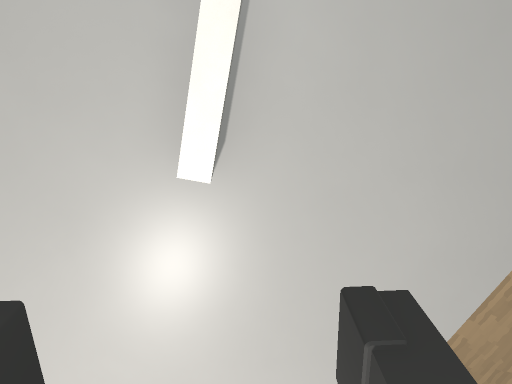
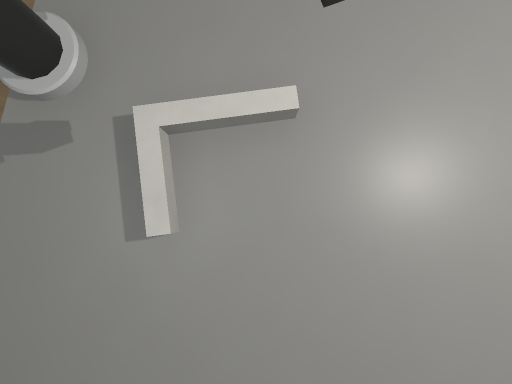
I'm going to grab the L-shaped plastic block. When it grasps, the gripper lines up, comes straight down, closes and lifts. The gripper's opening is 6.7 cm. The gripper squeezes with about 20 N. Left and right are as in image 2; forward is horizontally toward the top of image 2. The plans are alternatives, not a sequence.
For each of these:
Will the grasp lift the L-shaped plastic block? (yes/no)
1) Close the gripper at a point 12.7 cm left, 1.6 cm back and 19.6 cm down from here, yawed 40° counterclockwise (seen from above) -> no
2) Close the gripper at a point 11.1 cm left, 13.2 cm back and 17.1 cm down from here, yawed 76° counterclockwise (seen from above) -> no
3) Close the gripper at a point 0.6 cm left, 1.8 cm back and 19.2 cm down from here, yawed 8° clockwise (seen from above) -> yes
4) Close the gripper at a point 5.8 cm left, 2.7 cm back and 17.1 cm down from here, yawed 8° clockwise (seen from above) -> no
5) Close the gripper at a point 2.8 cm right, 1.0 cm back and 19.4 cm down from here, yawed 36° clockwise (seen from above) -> no
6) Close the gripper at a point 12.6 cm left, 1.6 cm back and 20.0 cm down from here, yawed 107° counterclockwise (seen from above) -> no
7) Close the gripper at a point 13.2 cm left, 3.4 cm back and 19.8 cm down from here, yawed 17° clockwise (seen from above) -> no
